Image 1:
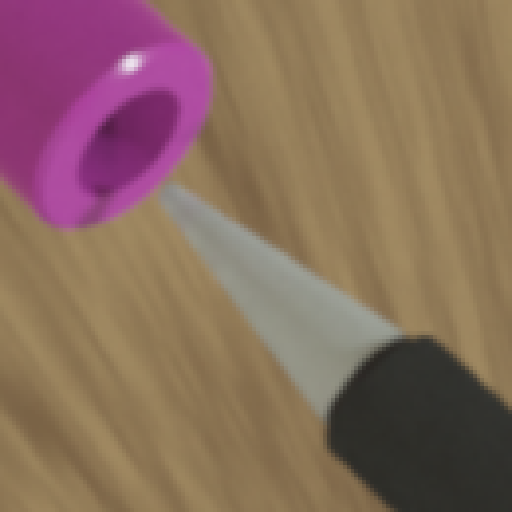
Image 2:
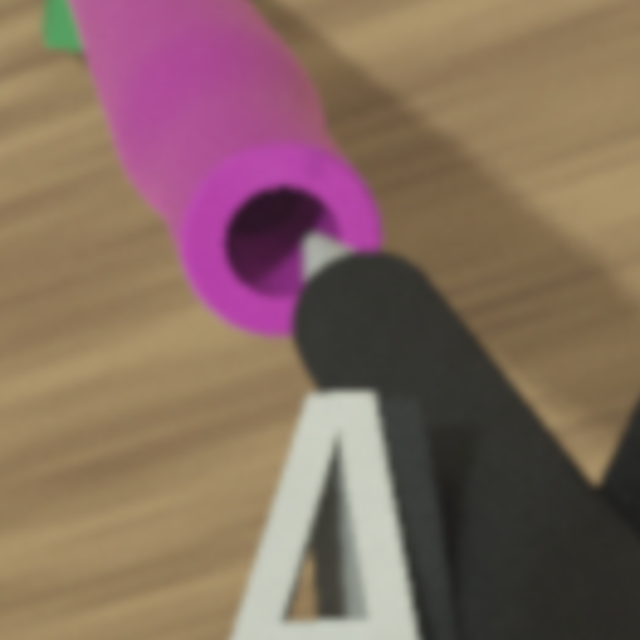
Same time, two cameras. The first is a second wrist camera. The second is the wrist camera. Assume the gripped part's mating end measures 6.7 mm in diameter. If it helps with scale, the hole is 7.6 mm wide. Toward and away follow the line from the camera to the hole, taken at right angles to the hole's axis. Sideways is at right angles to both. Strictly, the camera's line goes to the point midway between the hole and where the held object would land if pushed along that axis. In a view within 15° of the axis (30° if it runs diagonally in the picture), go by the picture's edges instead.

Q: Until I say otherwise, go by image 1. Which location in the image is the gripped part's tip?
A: (166, 192)
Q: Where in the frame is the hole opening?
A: (129, 143)
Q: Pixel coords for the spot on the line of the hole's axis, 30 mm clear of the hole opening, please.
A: (510, 501)
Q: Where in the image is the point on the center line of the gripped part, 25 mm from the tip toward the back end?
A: (480, 487)
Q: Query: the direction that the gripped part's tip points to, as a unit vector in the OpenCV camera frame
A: [-0.70, -0.67, 0.25]
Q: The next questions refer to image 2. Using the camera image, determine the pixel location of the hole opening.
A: (282, 242)
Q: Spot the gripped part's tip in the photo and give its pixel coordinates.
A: (316, 244)
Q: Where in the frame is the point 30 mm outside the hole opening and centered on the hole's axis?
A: (365, 391)
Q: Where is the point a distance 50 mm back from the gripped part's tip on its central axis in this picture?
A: (513, 548)
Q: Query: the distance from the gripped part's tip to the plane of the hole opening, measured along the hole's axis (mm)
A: 2.9 mm
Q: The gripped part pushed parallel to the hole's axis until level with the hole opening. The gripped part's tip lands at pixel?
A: (309, 233)
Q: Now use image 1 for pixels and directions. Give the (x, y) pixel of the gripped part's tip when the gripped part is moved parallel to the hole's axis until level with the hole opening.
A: (133, 160)
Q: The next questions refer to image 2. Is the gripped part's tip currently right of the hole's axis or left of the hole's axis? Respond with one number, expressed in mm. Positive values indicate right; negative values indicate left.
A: 1.8
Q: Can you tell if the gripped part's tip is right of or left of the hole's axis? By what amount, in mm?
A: right, 1.8 mm
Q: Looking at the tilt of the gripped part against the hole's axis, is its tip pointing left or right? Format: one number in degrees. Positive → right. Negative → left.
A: 0
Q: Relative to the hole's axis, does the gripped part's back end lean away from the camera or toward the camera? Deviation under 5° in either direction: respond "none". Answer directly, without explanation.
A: none
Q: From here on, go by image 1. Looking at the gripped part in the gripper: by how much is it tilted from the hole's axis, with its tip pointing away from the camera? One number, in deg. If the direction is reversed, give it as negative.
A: 0
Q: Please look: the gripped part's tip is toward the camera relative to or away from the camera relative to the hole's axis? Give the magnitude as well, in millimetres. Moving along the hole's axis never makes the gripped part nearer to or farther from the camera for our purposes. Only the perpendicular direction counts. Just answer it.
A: away, 1.7 mm
